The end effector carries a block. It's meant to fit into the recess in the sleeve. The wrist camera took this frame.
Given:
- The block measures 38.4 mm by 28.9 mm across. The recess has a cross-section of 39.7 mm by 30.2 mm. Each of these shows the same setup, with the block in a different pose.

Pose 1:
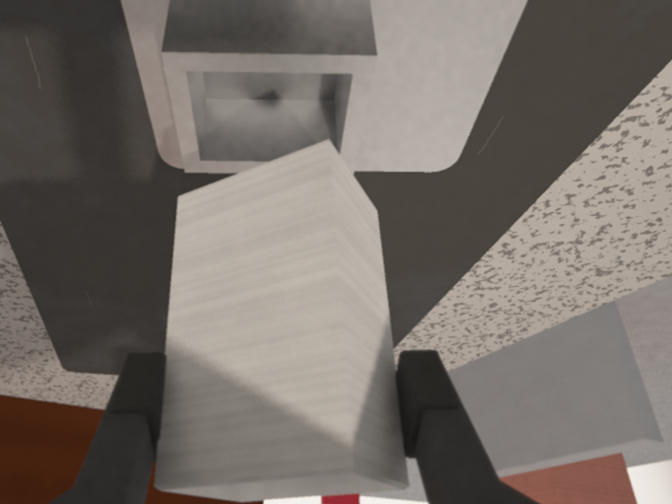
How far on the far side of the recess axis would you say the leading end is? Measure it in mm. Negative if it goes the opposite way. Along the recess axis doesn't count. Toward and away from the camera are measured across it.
0.8

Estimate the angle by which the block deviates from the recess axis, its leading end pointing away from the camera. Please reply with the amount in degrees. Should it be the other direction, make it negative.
-3

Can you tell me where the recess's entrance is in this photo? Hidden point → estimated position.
[269, 121]

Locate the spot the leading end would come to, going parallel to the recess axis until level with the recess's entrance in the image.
[280, 123]

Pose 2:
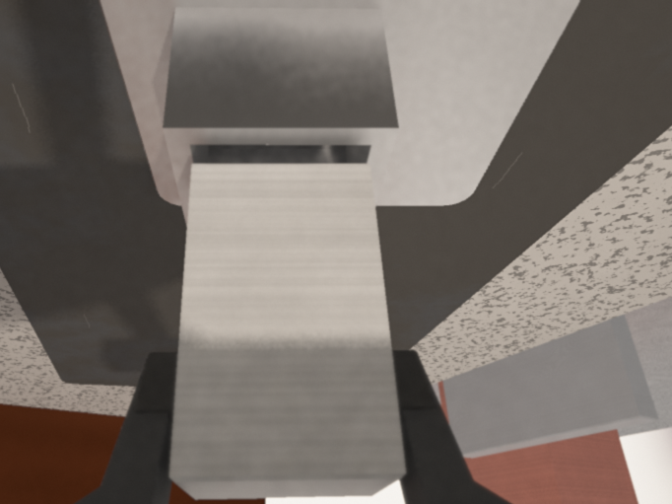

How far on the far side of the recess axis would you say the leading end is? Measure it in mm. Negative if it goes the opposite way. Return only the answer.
0.0

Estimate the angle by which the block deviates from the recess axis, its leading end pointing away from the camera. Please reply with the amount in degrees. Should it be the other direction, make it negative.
0

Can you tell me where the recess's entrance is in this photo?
[279, 187]

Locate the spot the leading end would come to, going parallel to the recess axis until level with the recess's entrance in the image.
[279, 187]

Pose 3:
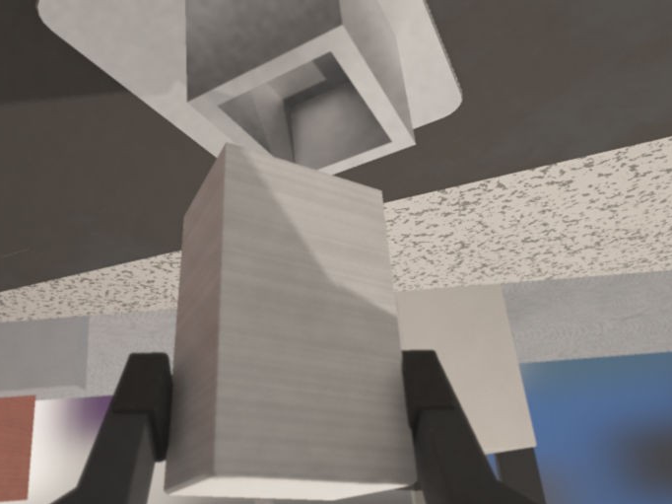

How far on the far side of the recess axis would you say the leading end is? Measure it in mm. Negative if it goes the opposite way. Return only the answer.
-2.1

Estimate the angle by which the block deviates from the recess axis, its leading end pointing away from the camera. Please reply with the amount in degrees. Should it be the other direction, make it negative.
7

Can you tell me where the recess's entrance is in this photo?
[310, 125]

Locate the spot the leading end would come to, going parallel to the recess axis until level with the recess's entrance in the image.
[273, 124]

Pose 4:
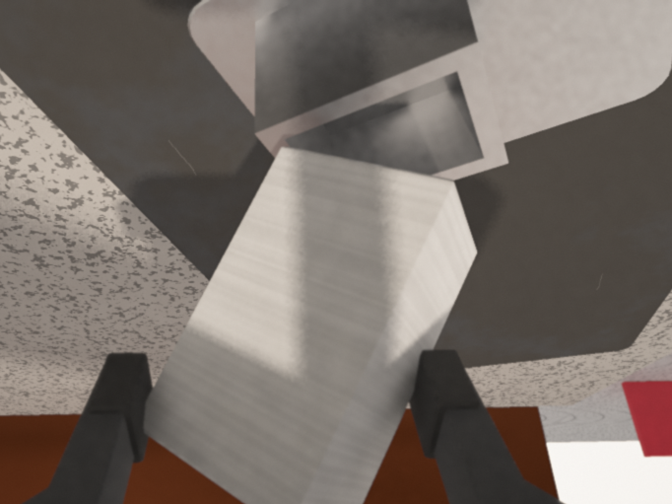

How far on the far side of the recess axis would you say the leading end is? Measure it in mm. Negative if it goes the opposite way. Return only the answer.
-6.0

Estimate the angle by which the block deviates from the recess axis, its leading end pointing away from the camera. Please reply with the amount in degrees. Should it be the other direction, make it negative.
-9

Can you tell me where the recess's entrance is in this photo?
[386, 149]

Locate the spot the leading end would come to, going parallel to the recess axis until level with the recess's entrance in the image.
[374, 133]
